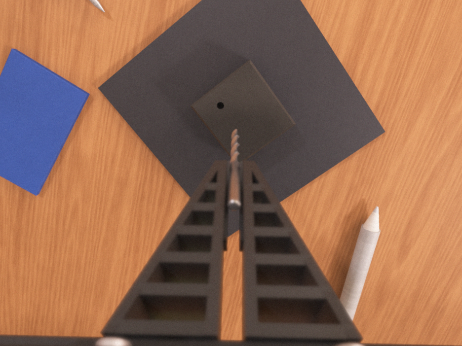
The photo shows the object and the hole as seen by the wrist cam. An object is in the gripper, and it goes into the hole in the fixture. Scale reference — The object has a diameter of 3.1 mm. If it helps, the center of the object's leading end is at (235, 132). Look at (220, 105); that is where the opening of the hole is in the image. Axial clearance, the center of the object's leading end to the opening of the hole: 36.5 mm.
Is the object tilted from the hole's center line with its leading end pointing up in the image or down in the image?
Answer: up
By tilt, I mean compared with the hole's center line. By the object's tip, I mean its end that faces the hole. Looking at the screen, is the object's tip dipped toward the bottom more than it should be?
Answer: No
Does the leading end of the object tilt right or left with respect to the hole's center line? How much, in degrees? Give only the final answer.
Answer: 0°
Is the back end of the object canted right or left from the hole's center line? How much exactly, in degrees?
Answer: 0°
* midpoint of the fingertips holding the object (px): (234, 167)
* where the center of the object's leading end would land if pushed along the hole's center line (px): (236, 117)
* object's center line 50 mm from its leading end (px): (234, 201)
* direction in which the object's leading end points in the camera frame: [0.02, -0.42, 0.91]
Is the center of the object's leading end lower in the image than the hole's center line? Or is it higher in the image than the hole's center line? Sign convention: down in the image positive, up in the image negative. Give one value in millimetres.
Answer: 6
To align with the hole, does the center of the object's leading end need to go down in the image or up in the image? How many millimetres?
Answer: up, 6 mm
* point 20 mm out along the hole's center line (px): (217, 111)
